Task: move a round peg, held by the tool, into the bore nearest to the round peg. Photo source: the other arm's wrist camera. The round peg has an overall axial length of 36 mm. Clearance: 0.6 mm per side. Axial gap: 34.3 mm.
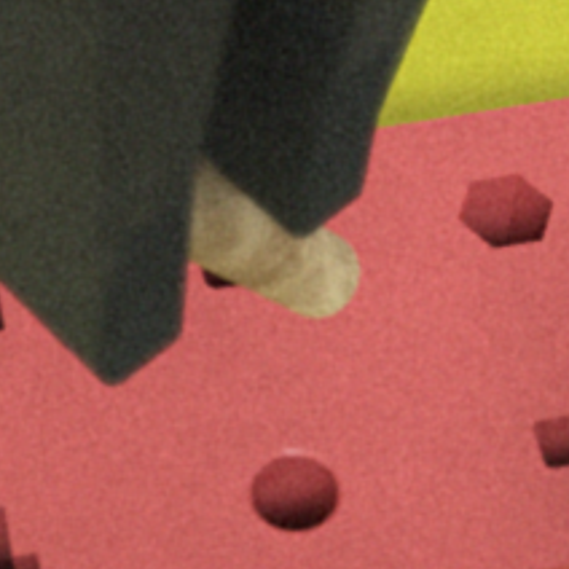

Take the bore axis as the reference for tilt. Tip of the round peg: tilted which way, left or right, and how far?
22° to the right
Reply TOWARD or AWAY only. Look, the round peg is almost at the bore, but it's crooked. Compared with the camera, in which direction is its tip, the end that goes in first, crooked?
AWAY
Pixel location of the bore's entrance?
[295, 489]
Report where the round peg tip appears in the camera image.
[318, 274]
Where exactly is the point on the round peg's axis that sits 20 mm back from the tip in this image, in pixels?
[218, 220]
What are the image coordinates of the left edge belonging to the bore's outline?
[251, 488]
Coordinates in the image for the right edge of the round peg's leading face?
[359, 273]
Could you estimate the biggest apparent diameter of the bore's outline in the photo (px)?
88 px
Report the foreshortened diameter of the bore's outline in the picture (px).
76 px
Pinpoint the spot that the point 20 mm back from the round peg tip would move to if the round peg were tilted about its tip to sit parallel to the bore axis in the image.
[325, 113]
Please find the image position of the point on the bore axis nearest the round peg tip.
[302, 275]
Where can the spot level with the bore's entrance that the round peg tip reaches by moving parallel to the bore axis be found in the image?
[308, 489]
